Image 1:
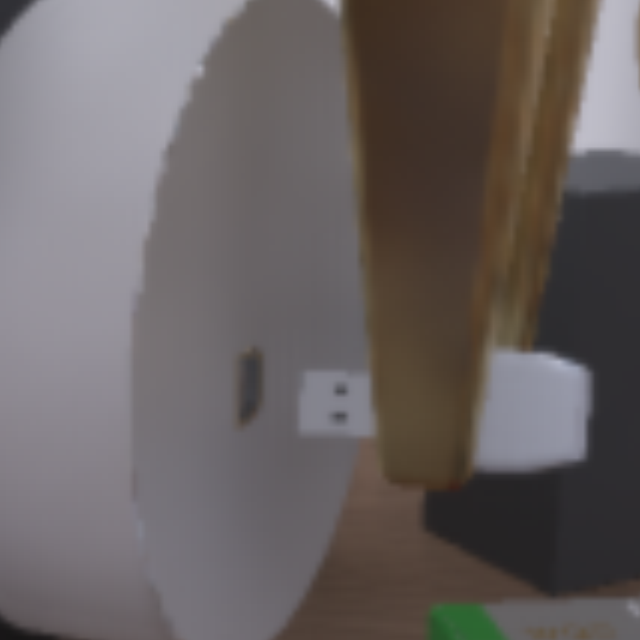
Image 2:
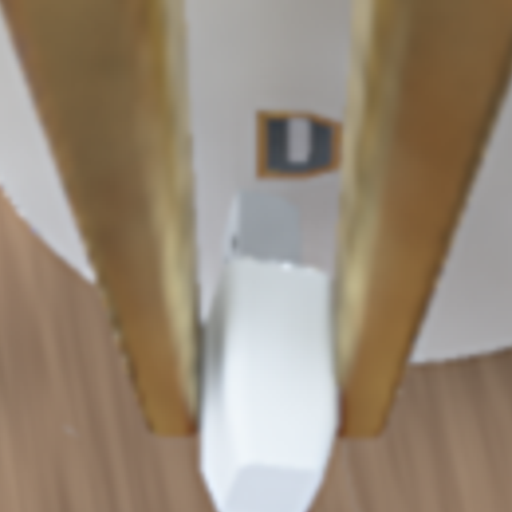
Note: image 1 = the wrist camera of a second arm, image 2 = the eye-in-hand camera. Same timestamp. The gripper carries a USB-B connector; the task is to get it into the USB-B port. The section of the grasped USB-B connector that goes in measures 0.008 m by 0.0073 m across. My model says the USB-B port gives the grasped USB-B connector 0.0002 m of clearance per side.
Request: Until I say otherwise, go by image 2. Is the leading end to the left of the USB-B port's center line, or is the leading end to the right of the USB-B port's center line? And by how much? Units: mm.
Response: left, 4.2 mm
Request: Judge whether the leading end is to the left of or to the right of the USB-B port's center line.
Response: left
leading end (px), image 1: [307, 400]
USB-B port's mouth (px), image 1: [249, 386]
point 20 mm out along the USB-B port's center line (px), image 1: [389, 403]
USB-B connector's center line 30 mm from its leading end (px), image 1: [534, 412]
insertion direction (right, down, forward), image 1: [-0.90, -0.16, 0.40]
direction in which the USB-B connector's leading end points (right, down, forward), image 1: [-0.92, -0.10, 0.39]
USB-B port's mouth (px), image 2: [299, 146]
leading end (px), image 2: [261, 218]
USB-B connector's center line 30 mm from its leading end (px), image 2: [268, 448]
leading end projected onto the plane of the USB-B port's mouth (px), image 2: [262, 144]
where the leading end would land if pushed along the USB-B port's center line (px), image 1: [237, 392]
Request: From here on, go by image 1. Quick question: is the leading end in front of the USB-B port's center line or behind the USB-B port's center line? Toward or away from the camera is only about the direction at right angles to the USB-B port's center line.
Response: in front
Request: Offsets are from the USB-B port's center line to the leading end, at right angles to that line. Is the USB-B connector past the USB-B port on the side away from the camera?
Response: No
